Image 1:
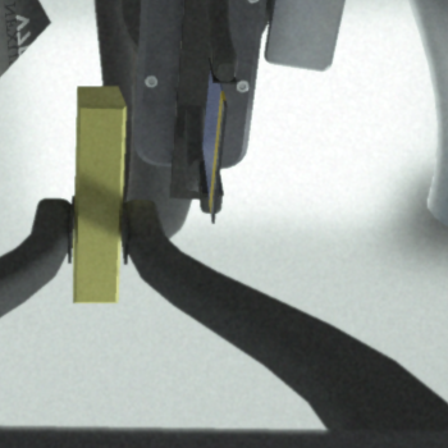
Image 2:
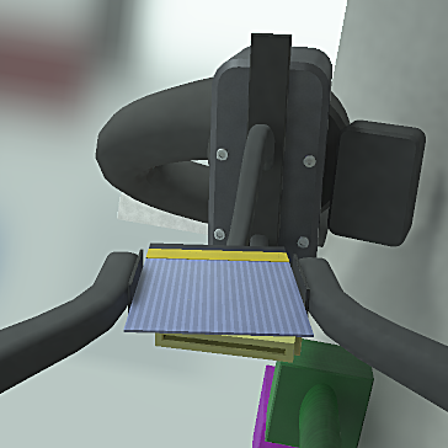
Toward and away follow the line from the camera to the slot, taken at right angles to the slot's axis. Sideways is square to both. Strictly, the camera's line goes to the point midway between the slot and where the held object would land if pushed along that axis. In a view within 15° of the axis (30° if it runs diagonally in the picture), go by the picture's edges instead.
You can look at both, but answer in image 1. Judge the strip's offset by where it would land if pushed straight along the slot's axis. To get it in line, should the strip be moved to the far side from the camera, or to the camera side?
To the camera side, 13.7 mm.

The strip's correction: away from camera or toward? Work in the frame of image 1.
Toward the camera.

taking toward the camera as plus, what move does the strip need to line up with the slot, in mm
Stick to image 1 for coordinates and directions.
+13.7 mm

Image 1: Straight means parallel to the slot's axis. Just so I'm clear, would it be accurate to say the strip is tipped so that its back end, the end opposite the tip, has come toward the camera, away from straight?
Yes

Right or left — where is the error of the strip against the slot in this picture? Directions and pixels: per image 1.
Right

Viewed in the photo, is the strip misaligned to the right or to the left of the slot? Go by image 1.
Right

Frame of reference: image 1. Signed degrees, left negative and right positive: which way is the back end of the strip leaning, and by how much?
+10.9°
